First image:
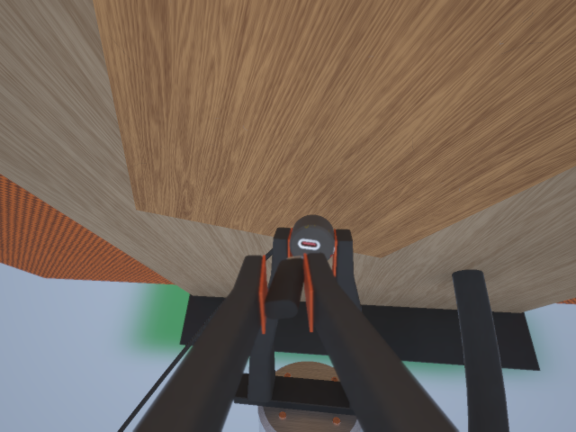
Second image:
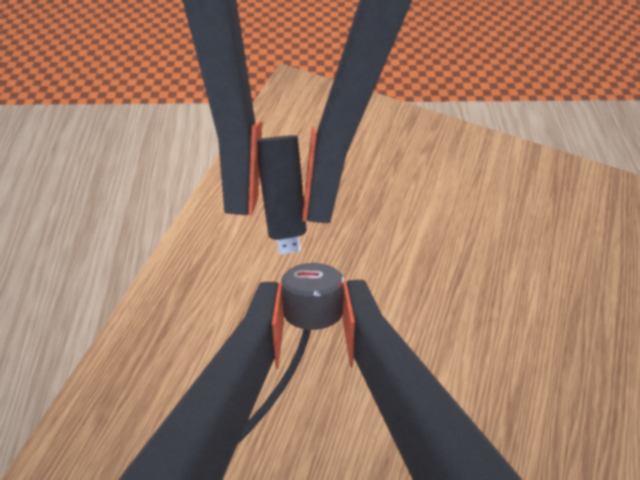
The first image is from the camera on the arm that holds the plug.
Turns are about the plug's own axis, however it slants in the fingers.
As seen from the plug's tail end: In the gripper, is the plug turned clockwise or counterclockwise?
Counterclockwise

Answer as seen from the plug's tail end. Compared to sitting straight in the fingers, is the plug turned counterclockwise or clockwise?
Counterclockwise
